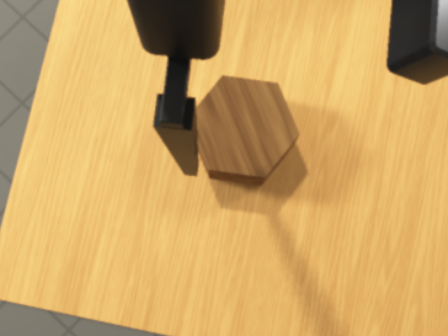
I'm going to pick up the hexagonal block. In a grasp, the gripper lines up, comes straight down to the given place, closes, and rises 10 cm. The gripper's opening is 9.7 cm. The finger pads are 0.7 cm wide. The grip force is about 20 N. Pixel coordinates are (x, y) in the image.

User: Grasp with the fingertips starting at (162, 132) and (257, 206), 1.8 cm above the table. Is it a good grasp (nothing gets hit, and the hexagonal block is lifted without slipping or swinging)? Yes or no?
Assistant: No
